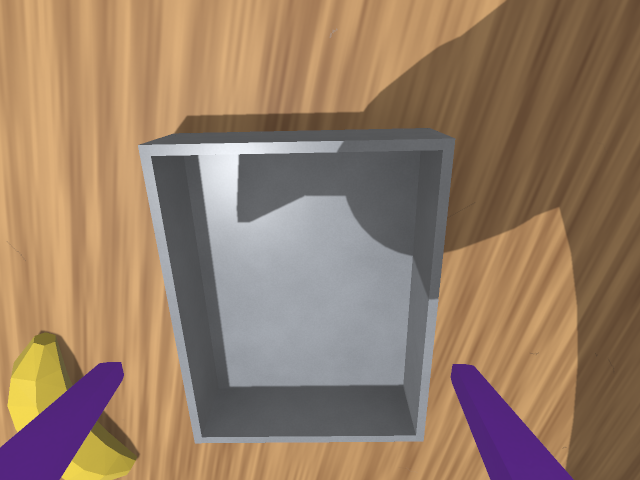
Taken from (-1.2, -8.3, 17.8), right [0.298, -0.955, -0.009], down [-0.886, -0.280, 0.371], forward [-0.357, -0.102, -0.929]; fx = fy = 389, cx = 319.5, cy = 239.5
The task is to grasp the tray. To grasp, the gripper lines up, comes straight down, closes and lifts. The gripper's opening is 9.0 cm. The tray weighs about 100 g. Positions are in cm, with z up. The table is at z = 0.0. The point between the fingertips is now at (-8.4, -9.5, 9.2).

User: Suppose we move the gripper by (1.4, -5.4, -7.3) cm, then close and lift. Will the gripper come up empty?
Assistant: No.

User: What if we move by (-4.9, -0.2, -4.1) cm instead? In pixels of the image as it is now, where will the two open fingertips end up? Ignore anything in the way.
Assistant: (162, 393) and (377, 394)

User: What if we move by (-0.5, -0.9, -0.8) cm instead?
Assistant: (162, 370) and (464, 372)

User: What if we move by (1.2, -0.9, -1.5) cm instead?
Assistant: (181, 309) and (480, 311)
